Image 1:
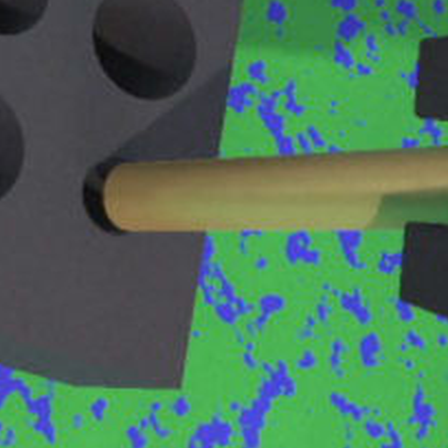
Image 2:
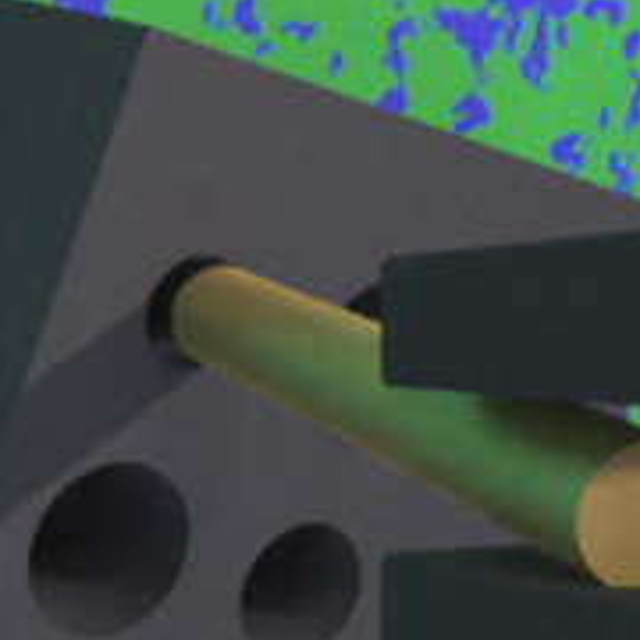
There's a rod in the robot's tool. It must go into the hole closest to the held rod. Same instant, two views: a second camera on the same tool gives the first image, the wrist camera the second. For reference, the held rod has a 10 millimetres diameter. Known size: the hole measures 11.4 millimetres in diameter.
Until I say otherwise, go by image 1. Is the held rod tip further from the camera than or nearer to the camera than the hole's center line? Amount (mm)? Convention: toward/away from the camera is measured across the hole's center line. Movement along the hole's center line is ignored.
0.4 mm nearer
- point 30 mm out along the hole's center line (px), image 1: (229, 166)
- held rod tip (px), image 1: (127, 196)
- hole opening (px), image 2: (195, 313)
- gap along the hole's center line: 3.7 mm
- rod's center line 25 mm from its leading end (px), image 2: (323, 364)
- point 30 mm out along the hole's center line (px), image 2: (401, 401)
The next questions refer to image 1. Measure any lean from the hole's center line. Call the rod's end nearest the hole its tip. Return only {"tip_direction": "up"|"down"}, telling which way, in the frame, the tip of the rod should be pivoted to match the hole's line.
{"tip_direction": "down"}
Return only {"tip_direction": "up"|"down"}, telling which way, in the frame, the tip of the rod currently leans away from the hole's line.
{"tip_direction": "up"}
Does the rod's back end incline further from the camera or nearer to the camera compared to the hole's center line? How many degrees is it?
15° further
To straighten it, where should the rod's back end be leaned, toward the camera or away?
It should be leaned toward the camera.
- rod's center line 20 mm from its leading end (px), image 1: (233, 193)
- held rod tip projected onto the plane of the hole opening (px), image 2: (198, 307)
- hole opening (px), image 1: (116, 195)
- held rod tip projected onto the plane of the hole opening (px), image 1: (115, 199)
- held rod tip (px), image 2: (220, 316)
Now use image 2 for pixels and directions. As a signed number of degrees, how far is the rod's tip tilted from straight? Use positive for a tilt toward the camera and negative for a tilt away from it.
-17°
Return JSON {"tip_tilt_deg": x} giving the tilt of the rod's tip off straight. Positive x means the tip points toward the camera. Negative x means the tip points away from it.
{"tip_tilt_deg": -17}
